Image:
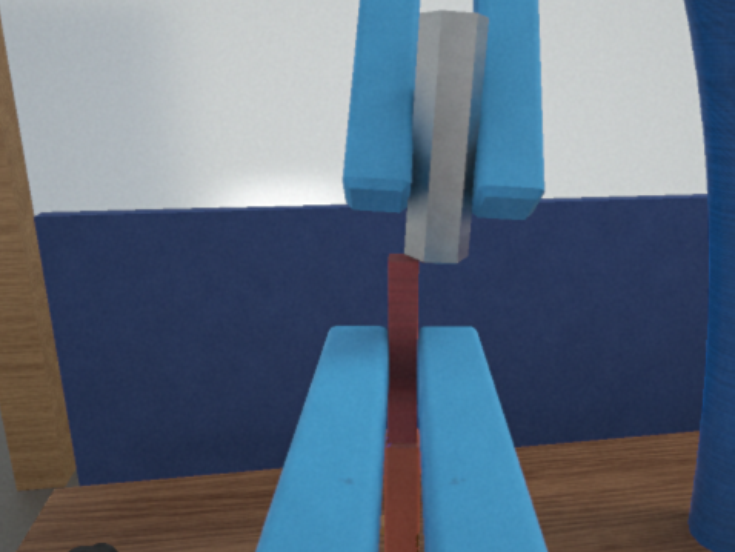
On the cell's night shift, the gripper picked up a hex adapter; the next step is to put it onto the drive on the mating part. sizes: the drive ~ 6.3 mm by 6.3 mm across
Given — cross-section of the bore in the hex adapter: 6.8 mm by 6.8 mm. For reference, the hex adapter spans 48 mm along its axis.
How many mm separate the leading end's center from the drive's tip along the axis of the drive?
0.5 mm
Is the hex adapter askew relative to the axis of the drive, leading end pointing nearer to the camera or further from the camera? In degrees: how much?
0°
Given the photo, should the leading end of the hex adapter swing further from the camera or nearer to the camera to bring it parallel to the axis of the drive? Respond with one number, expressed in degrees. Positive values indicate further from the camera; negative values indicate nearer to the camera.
0
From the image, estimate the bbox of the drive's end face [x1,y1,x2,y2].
[388, 253, 418, 261]
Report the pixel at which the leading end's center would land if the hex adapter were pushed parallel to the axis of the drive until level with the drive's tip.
(436, 258)
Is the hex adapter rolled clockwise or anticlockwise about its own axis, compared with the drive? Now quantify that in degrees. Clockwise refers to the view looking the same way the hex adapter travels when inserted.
25° clockwise
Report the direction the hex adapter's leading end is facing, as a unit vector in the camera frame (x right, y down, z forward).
[-0.06, 0.97, 0.23]
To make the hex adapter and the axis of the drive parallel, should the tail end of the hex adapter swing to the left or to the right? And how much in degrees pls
3° left
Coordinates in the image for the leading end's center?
(436, 256)
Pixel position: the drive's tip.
(403, 257)
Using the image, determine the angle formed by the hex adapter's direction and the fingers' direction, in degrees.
33
